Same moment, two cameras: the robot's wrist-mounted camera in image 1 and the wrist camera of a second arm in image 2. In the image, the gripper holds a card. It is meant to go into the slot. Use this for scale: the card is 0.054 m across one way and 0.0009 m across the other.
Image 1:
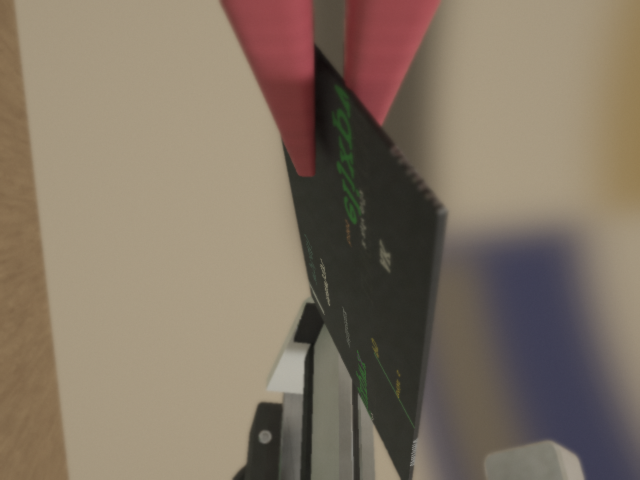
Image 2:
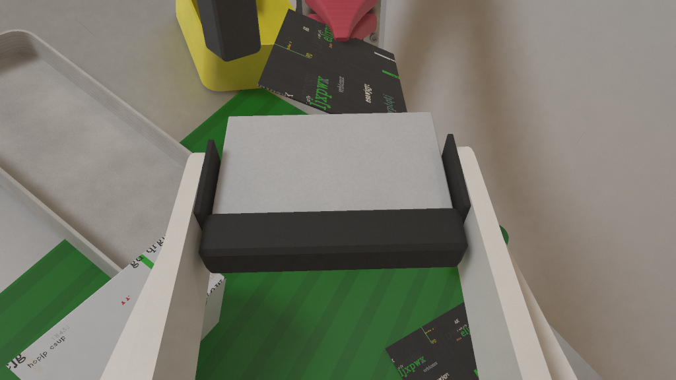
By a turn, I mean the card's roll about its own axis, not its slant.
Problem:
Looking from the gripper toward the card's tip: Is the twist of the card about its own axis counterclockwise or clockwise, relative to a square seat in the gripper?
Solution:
Counterclockwise

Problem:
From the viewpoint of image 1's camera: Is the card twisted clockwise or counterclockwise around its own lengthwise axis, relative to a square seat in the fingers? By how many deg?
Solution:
Counterclockwise, 23°

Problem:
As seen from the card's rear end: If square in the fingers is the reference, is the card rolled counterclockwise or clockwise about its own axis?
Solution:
Counterclockwise

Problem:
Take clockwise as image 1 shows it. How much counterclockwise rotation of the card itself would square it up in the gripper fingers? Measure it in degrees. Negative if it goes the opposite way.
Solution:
-23
